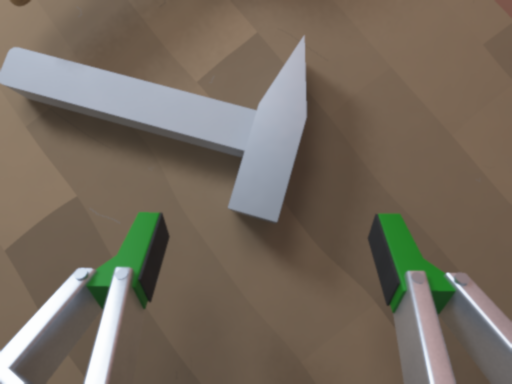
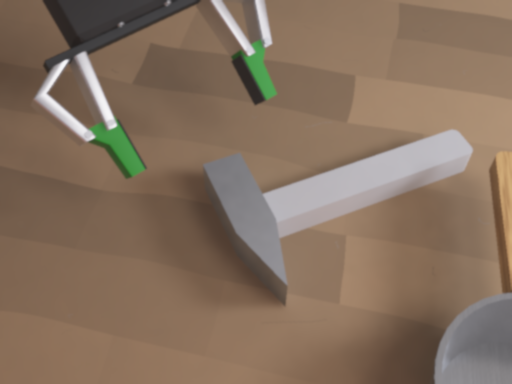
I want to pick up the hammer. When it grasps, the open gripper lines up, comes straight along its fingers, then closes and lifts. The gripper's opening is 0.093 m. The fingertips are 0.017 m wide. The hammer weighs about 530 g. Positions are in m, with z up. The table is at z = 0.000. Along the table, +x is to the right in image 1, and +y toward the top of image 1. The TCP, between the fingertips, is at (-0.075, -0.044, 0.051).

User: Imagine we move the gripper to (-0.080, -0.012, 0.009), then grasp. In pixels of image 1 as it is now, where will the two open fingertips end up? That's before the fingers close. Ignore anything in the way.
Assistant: (181, 173) and (337, 174)

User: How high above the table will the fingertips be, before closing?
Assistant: 0.009 m

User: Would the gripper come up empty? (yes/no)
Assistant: no

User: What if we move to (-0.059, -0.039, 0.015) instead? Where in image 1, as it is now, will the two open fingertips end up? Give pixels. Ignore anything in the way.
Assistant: (214, 217) and (379, 218)

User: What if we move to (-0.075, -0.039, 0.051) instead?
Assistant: (166, 215) and (370, 216)

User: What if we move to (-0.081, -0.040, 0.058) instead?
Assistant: (149, 215) and (363, 216)

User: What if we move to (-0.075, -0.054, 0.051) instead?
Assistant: (165, 246) and (372, 248)

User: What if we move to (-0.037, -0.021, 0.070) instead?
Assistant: (246, 168) and (479, 168)

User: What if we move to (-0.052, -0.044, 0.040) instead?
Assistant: (219, 225) and (412, 226)
